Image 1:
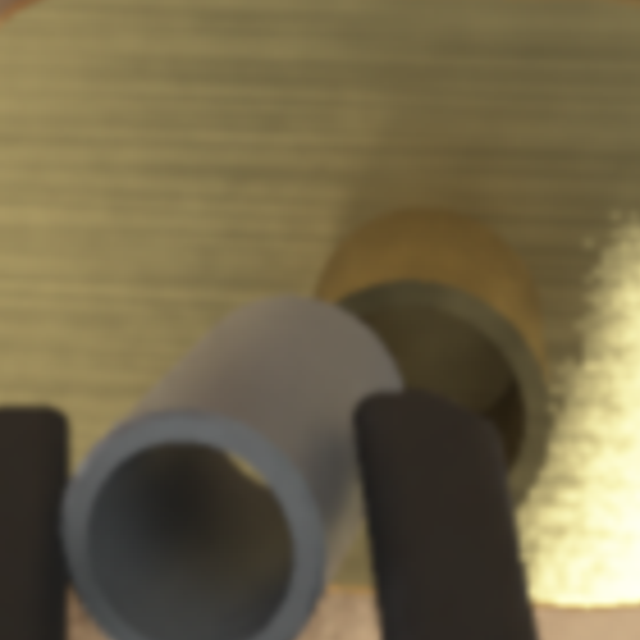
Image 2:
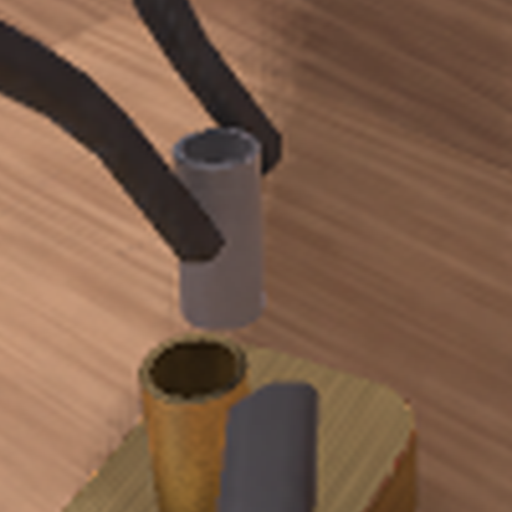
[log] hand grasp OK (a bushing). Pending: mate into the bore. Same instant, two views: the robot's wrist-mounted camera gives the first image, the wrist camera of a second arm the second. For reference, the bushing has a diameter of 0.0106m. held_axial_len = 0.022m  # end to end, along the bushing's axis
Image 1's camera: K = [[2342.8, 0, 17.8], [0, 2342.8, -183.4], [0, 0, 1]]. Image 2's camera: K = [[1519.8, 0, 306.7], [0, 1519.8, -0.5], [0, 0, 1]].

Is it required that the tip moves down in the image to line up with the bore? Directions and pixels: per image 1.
yes
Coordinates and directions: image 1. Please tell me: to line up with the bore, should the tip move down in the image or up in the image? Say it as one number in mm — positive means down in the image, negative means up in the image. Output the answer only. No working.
1.6
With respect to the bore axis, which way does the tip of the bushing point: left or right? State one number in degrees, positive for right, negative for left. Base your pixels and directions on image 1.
6
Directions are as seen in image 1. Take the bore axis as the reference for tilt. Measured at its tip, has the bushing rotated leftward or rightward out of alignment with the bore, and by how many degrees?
Rightward, 6°
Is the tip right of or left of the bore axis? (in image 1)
left
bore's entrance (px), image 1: [414, 413]
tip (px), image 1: [294, 406]
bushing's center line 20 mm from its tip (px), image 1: [202, 530]
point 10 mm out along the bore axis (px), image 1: [407, 469]
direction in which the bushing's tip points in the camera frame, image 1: [0.30, -0.01, 0.95]
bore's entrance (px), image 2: [193, 367]
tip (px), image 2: [222, 306]
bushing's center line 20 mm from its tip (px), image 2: [217, 163]
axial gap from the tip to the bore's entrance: 6.0 mm
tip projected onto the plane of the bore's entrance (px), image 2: [226, 344]
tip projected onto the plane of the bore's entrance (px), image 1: [304, 376]
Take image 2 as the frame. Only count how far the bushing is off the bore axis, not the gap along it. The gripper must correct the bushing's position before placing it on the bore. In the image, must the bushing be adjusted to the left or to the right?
To the left
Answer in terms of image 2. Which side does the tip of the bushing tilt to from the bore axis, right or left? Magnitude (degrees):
left, 3°
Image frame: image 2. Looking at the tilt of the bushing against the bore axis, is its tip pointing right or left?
left
